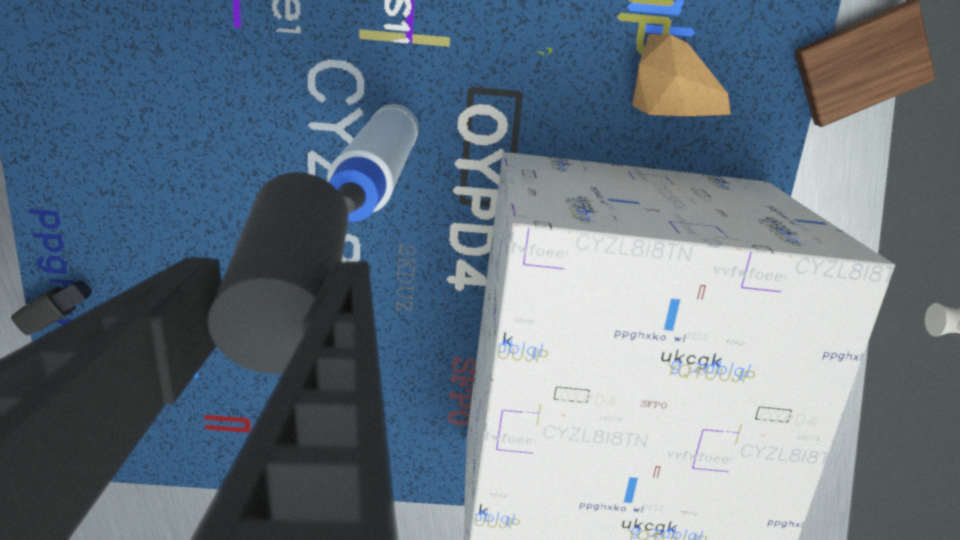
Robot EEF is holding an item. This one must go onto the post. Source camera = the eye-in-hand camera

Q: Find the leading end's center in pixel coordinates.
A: (301, 213)

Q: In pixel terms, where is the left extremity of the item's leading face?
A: (254, 215)

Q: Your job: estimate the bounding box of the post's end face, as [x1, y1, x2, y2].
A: [336, 196, 354, 214]

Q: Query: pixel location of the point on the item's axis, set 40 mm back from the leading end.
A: (272, 321)

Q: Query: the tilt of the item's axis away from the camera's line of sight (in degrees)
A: 29°

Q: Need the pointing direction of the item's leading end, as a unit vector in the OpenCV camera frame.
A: [-0.08, -0.54, 0.84]

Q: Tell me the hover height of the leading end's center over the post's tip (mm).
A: 20.1 mm

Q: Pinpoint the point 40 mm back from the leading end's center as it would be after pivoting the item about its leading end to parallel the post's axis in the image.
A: (246, 282)

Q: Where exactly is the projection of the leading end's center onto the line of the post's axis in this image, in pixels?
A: (329, 230)

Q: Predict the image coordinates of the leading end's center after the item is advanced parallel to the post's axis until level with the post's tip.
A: (320, 190)

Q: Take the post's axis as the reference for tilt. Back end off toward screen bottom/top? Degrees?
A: Toward screen bottom, 11°

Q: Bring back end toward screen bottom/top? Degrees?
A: Toward screen top, 11°

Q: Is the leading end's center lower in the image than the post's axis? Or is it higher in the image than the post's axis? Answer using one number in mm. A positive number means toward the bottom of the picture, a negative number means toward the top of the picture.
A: -4.0

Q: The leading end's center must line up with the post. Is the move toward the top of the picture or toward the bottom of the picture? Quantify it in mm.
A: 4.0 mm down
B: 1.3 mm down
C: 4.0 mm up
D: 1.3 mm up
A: A

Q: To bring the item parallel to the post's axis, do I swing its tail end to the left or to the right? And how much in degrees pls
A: Left, 5°

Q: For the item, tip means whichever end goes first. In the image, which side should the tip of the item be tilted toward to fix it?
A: Right
